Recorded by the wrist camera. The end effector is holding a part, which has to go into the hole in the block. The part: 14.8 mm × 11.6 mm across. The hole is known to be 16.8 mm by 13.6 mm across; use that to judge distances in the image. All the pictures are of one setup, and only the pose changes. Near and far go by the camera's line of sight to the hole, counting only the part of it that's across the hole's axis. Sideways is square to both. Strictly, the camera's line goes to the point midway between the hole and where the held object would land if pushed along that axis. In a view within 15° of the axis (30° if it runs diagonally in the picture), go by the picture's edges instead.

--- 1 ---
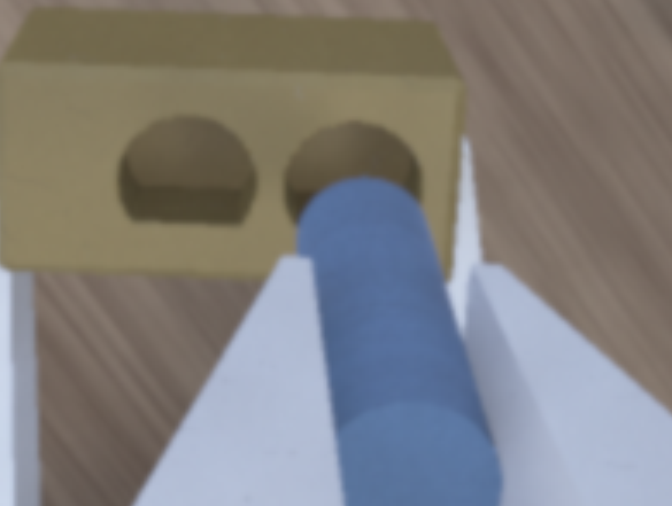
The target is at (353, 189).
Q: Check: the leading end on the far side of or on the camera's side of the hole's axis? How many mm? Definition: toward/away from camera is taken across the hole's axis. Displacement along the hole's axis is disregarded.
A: 0 mm
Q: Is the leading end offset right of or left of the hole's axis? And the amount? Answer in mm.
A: 0 mm
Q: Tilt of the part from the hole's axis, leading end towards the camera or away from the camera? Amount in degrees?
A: 0.0°
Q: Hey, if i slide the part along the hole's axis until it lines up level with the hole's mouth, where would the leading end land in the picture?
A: (353, 189)
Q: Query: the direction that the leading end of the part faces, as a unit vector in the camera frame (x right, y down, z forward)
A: [0.02, -0.29, 0.96]
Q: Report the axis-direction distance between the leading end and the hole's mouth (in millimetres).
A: 18 mm

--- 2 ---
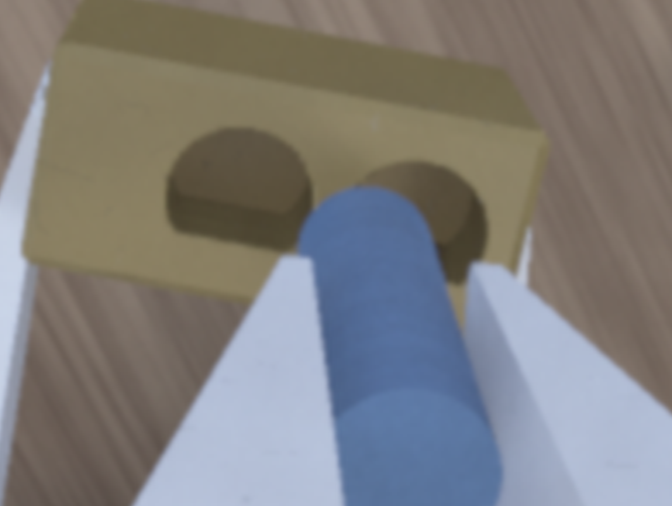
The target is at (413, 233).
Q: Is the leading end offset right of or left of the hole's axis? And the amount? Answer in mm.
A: Left, 6 mm
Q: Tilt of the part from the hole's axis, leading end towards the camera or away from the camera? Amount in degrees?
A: Away, 1.2°
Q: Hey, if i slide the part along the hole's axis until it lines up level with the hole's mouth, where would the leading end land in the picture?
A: (362, 235)
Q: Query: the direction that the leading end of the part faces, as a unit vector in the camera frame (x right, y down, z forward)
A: [0.03, -0.25, 0.97]
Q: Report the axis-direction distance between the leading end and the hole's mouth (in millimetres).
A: 5 mm

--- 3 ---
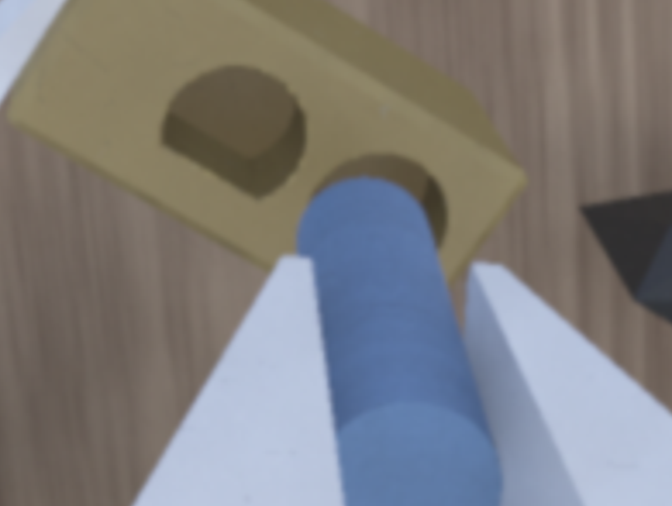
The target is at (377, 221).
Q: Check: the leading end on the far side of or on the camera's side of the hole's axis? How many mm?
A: Camera's side, 4 mm
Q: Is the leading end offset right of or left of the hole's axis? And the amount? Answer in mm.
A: Left, 2 mm
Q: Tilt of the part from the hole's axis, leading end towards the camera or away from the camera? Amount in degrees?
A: Away, 3.7°
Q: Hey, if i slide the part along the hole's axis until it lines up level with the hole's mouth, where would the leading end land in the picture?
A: (349, 200)
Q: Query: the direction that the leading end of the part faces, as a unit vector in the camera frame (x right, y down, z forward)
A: [0.02, -0.29, 0.96]
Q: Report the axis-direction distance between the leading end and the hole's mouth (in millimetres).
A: 12 mm

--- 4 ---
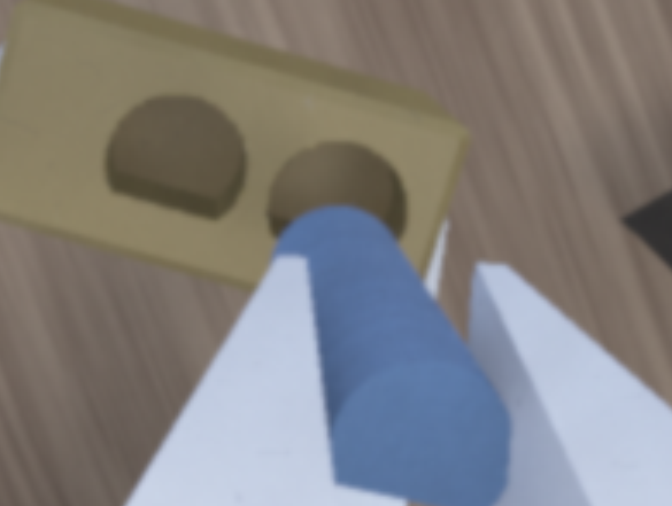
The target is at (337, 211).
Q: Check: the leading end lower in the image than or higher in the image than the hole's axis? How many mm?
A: Lower, 4 mm
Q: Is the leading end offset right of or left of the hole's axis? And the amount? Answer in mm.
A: Left, 2 mm
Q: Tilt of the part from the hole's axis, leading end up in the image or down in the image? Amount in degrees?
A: Up, 1.0°
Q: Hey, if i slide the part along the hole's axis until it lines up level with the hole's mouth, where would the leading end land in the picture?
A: (324, 240)
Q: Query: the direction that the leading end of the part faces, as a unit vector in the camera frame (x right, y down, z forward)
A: [-0.05, -0.18, 0.98]
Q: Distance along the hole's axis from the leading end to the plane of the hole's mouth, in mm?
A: Can't tell exactly when looking along the axis: roughly 6 to 27 mm. A side view would settle it.

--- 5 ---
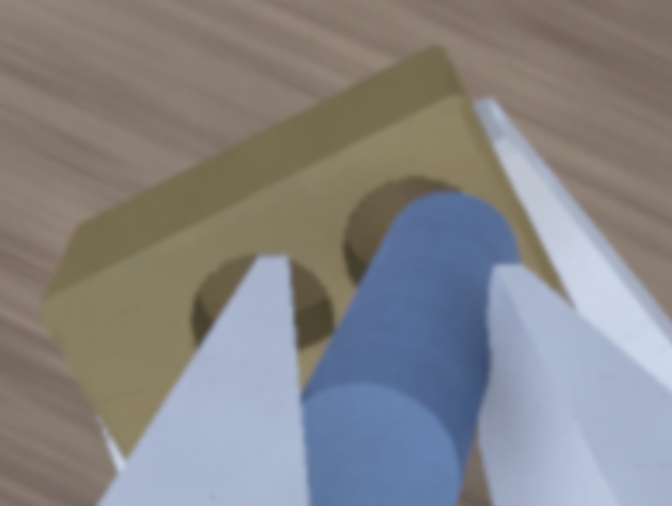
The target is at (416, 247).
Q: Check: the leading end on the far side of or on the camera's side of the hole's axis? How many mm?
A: Camera's side, 1 mm
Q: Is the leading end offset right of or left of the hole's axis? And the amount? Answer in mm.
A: Right, 4 mm
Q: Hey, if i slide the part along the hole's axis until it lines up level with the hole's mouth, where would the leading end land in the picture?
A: (444, 231)
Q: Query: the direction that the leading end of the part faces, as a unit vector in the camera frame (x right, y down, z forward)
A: [0.25, -0.24, 0.94]
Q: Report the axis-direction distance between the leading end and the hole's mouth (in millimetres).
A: 9 mm

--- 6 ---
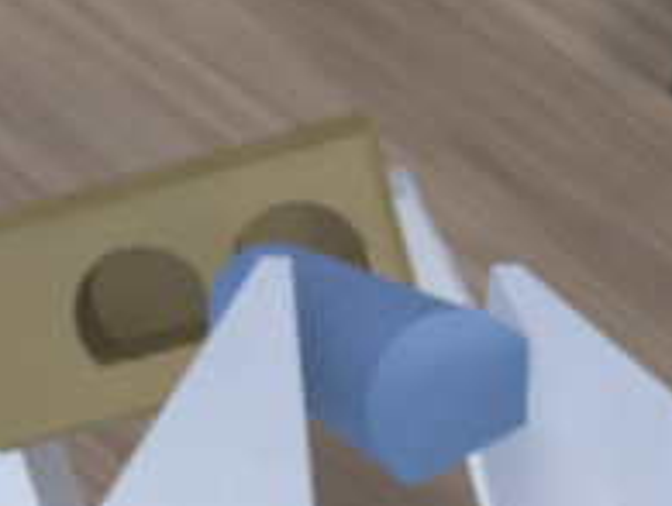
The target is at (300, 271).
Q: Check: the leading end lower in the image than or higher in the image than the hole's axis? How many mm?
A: Lower, 1 mm
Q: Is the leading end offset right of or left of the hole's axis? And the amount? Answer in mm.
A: Left, 3 mm
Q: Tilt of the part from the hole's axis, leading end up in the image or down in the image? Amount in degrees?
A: Down, 4.0°
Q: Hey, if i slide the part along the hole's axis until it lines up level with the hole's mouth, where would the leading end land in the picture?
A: (278, 277)
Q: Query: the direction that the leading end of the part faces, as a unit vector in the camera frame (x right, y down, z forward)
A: [-0.22, -0.04, 0.97]
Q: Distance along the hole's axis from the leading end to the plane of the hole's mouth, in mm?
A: Can't tell exactly when looking along the axis: roughly 8 to 30 mm. A side view would settle it.

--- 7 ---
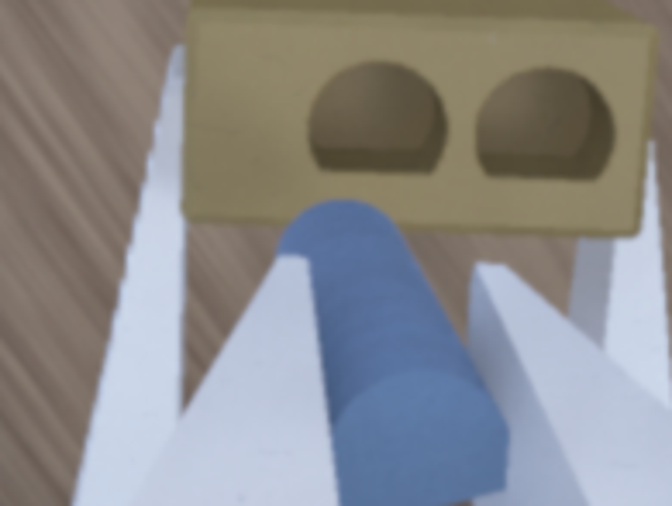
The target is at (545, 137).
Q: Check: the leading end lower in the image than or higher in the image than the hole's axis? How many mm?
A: Lower, 11 mm
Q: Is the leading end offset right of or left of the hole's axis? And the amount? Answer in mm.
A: Left, 25 mm
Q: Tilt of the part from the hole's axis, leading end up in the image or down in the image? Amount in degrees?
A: Up, 0.2°
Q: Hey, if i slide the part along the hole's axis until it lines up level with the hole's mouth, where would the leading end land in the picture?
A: (332, 220)
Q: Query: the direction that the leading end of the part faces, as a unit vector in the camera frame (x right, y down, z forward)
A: [-0.03, -0.20, 0.98]
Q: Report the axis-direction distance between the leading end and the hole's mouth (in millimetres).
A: 19 mm

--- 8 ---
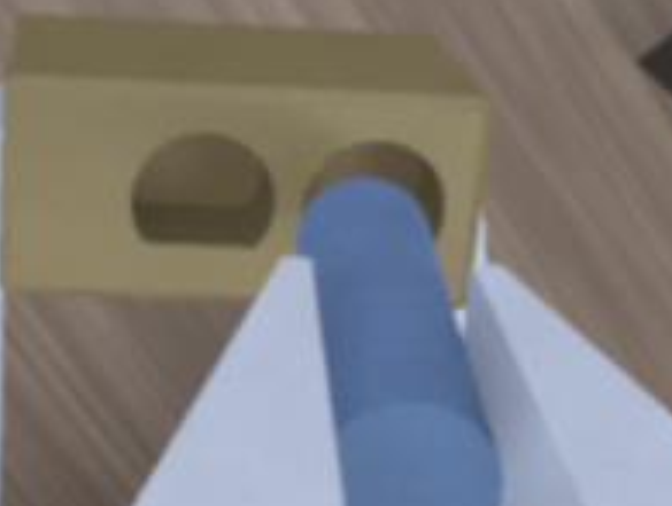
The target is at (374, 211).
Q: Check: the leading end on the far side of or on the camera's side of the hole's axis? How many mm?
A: Camera's side, 2 mm
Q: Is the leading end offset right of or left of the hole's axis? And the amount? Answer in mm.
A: Left, 3 mm
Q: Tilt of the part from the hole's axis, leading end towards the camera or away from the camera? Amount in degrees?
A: Away, 2.7°
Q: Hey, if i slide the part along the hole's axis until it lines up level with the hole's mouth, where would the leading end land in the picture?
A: (347, 207)
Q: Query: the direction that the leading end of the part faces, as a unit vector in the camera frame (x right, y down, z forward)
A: [0.02, -0.29, 0.96]
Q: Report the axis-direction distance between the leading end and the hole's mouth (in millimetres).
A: 11 mm
